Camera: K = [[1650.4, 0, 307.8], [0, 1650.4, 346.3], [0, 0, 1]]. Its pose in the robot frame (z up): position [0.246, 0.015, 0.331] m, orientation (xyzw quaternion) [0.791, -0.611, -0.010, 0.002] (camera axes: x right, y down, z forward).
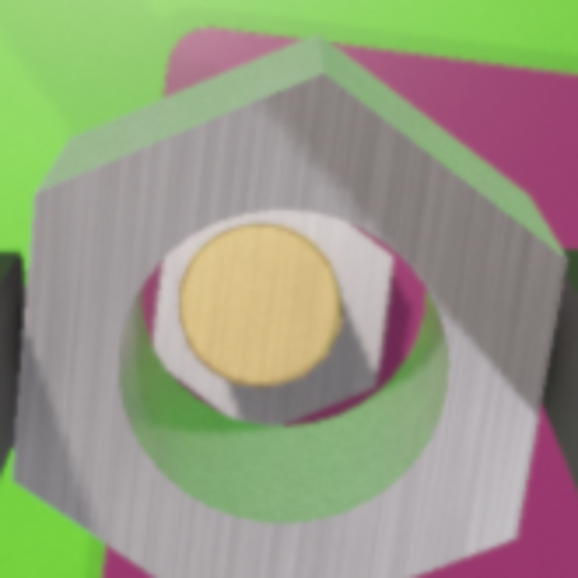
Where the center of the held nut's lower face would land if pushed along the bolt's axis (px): [302, 304]

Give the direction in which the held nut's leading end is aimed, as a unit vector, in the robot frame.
[0.28, 0.10, -0.95]
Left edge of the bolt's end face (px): [181, 304]
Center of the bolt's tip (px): [259, 304]
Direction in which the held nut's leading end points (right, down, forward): [-0.01, -0.31, 0.95]

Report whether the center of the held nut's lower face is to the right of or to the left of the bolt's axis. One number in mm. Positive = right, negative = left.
5
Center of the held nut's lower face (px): [283, 293]

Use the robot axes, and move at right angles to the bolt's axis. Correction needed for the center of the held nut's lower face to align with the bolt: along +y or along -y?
+y

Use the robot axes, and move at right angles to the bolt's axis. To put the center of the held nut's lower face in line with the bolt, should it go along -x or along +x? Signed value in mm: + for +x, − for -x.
-1

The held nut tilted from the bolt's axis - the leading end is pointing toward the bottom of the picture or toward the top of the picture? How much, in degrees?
Up, 18°

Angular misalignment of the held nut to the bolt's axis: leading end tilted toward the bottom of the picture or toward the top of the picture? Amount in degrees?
Up, 18°

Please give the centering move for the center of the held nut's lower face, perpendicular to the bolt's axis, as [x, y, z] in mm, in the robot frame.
[-1.3, 5.0, 0.0]
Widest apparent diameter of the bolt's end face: 154 px
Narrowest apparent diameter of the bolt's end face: 153 px
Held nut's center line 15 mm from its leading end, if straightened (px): [276, 289]
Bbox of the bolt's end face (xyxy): [181, 226, 336, 381]

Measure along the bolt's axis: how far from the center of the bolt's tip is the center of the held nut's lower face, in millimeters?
Hard to tell from nearly end-on: probably 61 to 81 mm. A look from the side would settle it.
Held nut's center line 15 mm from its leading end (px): [283, 361]
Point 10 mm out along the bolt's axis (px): [255, 303]
